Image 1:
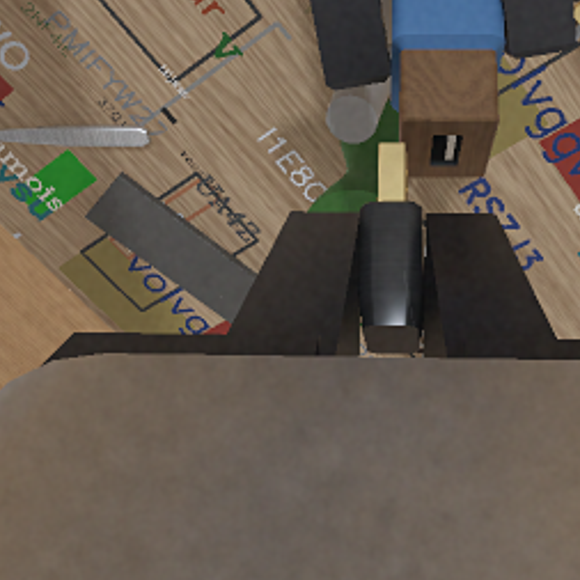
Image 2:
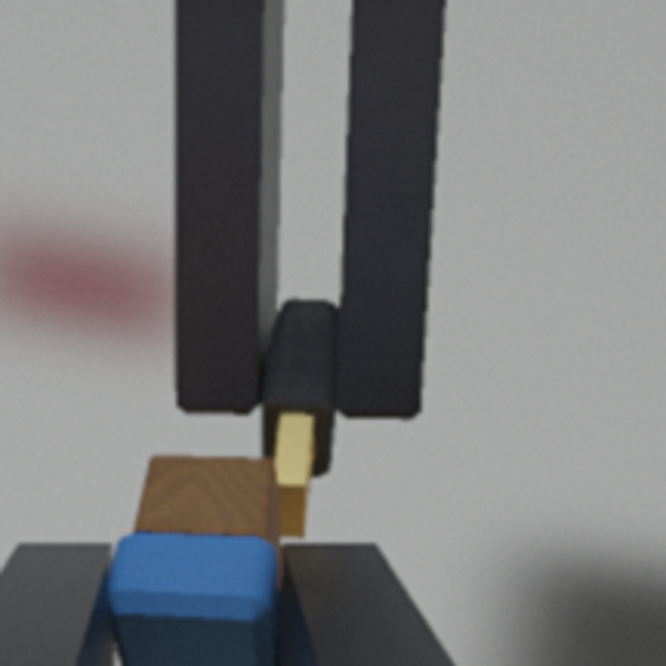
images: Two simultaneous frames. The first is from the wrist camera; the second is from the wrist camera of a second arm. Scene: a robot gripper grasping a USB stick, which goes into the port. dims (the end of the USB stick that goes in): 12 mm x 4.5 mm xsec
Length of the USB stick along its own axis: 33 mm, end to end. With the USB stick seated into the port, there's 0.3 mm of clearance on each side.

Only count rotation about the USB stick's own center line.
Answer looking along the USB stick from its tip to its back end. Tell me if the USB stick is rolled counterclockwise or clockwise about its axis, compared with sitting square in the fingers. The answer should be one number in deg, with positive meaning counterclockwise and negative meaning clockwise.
-3
